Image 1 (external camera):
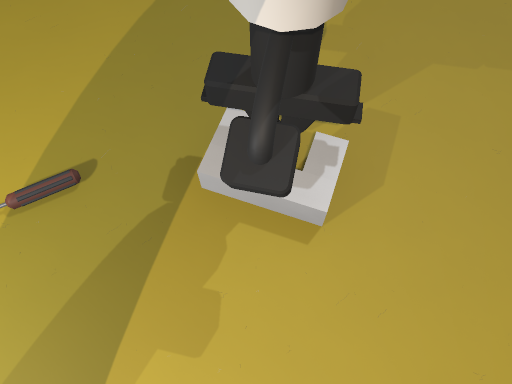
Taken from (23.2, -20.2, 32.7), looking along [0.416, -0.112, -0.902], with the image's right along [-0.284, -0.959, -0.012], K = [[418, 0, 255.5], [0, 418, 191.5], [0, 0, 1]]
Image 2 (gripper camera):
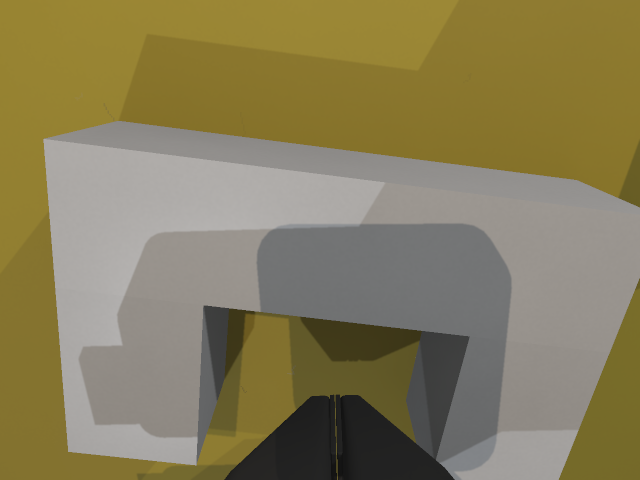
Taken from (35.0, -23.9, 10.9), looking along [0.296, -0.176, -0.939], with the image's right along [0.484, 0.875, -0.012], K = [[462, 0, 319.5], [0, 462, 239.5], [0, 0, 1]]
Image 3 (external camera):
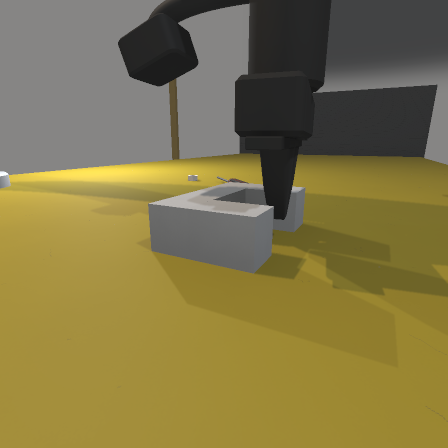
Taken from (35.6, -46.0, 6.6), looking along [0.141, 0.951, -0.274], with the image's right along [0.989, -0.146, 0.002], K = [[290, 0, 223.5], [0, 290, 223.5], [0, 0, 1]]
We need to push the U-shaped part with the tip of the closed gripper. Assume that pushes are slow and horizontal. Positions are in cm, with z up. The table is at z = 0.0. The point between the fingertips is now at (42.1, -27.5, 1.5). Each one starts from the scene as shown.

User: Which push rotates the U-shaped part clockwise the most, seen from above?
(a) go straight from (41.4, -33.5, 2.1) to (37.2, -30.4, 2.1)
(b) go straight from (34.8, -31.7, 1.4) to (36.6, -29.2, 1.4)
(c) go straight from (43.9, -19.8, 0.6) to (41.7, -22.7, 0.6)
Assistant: (a)

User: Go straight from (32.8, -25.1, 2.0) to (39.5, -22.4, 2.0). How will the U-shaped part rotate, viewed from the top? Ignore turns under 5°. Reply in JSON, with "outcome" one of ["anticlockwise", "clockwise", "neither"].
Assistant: {"outcome": "clockwise"}

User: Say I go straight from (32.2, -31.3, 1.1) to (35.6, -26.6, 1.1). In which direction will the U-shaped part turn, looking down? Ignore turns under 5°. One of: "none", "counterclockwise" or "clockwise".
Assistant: clockwise

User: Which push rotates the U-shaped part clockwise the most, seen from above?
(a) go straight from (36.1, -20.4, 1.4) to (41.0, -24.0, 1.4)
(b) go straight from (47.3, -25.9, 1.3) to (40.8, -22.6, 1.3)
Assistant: (a)

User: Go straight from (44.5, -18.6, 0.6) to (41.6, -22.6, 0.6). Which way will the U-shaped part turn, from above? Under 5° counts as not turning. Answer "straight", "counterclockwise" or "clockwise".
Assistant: straight

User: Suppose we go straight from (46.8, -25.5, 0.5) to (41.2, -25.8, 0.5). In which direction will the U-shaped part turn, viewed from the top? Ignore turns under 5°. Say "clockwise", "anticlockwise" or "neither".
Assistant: anticlockwise

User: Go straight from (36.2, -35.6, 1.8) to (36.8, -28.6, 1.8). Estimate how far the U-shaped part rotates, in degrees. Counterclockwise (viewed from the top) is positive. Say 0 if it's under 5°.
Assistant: -8
